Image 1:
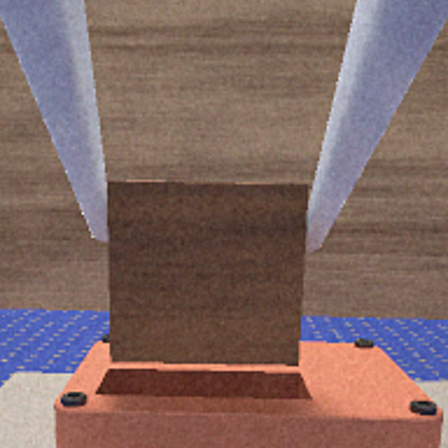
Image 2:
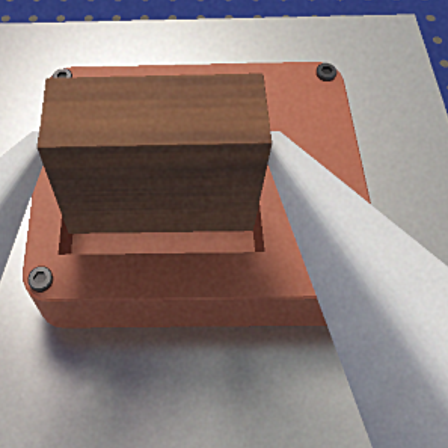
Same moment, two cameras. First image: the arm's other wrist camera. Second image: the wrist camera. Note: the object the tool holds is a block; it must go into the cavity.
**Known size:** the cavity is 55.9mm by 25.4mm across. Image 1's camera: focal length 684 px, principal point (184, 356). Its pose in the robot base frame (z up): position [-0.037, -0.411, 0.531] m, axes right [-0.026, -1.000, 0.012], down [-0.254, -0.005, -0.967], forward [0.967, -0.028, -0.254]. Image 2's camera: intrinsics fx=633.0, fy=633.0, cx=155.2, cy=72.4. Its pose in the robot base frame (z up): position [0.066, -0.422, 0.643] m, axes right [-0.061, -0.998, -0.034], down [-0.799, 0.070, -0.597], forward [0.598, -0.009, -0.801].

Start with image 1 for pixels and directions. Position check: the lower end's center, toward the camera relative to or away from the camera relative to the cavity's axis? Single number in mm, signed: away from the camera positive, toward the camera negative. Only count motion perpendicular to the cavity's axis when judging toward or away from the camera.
-1.2
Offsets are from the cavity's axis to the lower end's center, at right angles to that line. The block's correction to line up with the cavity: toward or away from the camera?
Away
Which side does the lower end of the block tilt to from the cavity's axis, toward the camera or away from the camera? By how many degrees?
0.0 deg
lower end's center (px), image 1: (204, 355)
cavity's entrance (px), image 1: (203, 382)
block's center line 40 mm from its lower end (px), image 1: (207, 203)
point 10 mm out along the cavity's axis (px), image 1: (204, 347)
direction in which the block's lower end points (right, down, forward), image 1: [-0.01, 0.97, 0.25]
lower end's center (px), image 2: (160, 201)
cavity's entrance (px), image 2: (160, 209)
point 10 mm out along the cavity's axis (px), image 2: (159, 193)
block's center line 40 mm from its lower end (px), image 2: (154, 122)
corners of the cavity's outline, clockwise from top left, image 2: (65, 170), (255, 167), (264, 252), (58, 254)
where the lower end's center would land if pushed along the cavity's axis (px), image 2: (161, 213)
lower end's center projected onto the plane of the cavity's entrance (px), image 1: (203, 384)
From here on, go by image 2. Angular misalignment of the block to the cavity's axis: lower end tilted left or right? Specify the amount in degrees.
right, 0.1 deg
